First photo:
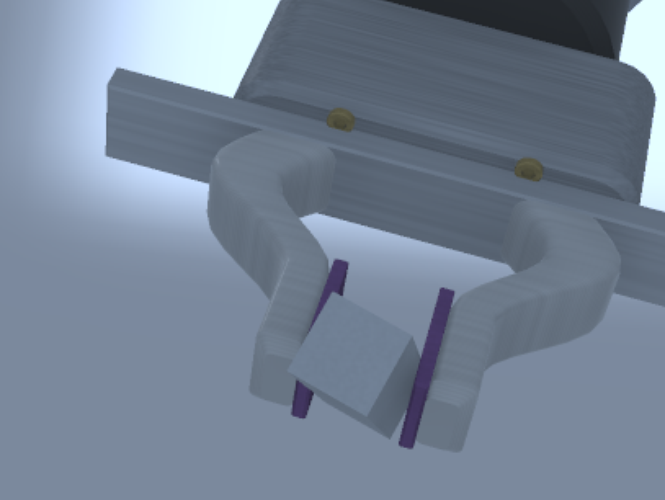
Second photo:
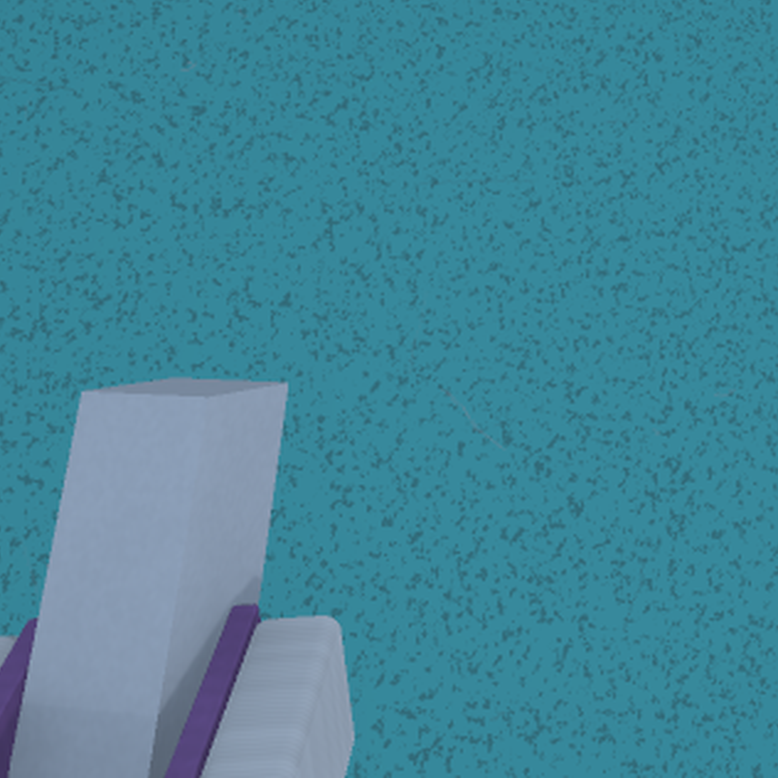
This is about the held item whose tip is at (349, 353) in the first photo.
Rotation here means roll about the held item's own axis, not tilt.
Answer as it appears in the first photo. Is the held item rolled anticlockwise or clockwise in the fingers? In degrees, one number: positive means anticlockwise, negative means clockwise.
-14

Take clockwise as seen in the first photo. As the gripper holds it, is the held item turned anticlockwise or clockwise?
Clockwise

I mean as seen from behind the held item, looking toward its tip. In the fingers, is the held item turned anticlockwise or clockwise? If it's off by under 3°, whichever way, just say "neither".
Anticlockwise

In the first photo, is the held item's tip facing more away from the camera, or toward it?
Toward
